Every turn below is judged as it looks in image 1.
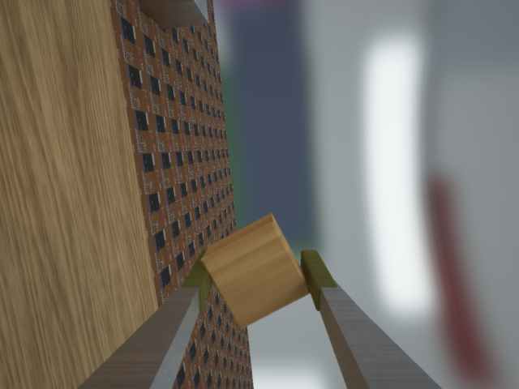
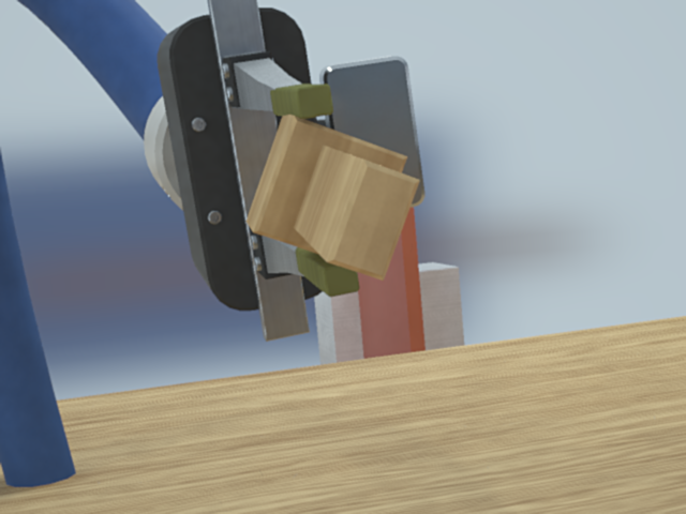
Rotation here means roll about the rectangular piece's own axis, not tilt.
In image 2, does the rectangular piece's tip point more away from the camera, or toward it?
toward
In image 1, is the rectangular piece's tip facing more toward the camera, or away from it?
away
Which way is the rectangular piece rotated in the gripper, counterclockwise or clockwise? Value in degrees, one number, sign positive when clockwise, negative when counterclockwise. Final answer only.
-28
